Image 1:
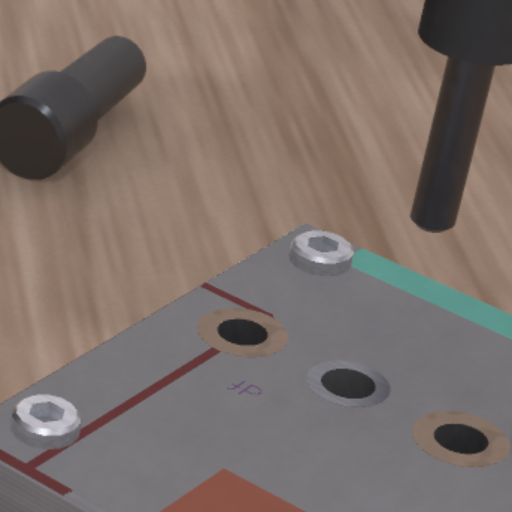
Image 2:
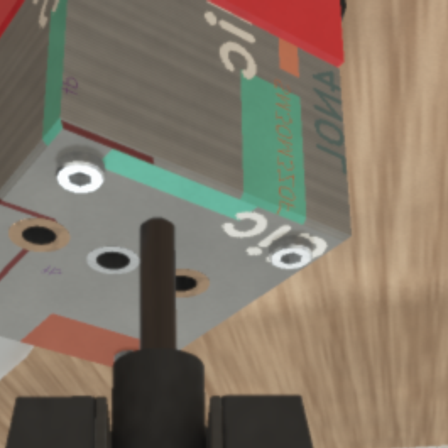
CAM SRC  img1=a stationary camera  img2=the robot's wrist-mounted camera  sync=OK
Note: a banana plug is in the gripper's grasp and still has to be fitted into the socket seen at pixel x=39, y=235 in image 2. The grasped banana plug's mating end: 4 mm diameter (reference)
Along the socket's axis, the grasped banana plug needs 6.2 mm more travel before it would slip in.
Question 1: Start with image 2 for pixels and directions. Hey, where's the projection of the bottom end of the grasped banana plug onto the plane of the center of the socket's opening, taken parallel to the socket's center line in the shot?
[158, 178]

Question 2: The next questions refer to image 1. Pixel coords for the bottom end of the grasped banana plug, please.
[431, 224]

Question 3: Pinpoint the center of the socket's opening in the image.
[242, 332]

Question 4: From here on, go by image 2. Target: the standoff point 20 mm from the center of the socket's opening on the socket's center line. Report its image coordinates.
[29, 378]

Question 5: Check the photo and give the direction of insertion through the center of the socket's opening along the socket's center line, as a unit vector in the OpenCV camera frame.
[0.02, -0.93, 0.38]

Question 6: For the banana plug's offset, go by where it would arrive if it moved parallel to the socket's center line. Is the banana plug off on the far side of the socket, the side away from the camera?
No

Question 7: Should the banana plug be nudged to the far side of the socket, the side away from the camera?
Yes

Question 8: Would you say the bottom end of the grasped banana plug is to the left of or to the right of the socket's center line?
Right

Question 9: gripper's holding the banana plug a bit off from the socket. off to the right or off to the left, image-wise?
to the right

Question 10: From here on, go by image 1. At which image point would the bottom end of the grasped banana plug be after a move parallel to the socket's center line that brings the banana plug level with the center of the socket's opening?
[418, 284]

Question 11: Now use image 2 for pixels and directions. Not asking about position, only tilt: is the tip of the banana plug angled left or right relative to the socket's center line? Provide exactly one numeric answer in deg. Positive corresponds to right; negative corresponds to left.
-1.0

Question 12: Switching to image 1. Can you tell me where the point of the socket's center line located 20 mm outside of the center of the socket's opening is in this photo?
[278, 127]

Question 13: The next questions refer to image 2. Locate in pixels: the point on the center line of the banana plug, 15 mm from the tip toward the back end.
[158, 342]

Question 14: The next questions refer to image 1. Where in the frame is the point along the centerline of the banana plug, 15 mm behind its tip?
[468, 71]

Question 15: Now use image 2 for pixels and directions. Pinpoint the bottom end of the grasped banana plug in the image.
[157, 224]
